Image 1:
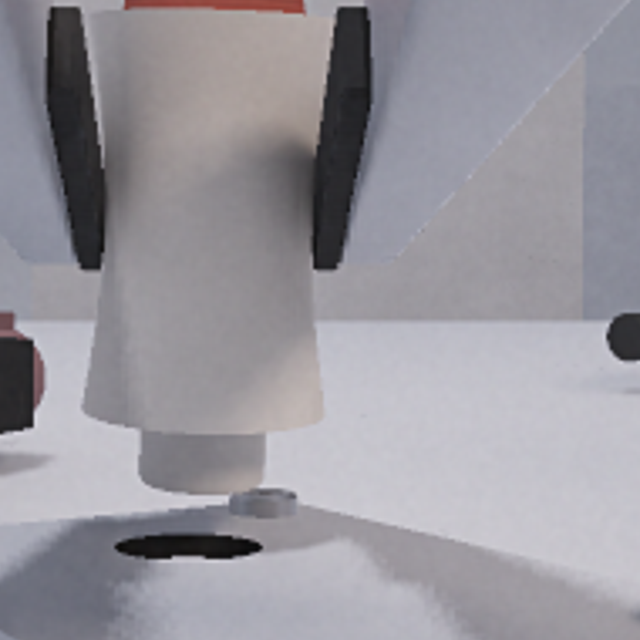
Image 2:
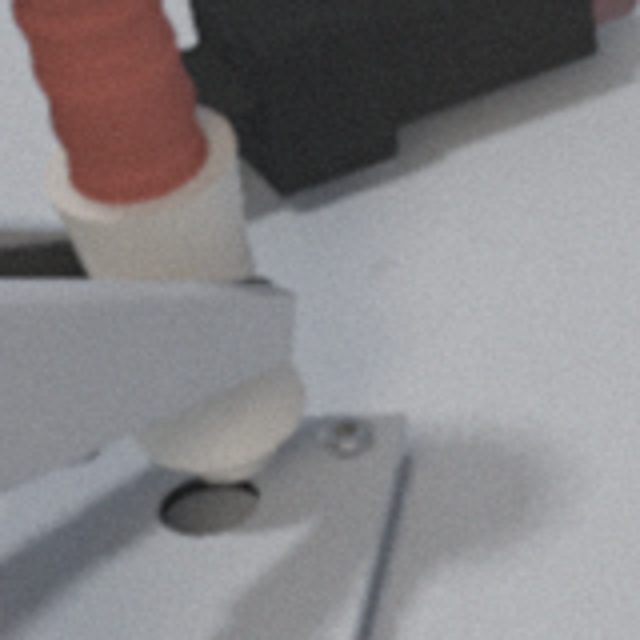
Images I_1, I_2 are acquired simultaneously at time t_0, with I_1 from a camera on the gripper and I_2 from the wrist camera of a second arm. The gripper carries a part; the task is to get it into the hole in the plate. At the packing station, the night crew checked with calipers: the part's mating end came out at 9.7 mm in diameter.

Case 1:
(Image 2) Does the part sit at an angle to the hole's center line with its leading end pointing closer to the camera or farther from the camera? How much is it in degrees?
Farther, 4°
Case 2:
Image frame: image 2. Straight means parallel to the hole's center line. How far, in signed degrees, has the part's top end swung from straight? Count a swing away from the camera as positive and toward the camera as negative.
-4°
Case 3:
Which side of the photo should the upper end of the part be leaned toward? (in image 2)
The right.
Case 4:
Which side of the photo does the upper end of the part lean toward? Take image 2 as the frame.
The left.
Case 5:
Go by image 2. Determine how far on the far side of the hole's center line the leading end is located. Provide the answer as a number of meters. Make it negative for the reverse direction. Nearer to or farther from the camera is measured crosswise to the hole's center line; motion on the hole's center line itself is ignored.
0.002
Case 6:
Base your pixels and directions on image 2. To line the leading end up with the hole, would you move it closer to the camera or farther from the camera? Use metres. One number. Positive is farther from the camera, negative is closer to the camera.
-0.002
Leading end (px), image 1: [201, 480]
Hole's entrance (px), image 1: [188, 546]
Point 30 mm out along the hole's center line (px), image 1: [190, 141]
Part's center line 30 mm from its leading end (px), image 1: [212, 87]
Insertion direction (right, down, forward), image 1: [0.00, 1.00, 0.02]
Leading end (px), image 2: [232, 452]
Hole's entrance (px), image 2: [209, 505]
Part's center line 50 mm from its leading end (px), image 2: [92, 14]
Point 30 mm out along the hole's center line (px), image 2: [141, 249]
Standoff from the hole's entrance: 0.004 m
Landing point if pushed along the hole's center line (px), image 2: [241, 487]
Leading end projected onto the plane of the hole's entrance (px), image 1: [201, 536]
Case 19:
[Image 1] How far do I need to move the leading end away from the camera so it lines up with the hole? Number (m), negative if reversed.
-0.004
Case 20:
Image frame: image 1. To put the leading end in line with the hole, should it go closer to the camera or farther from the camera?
Closer
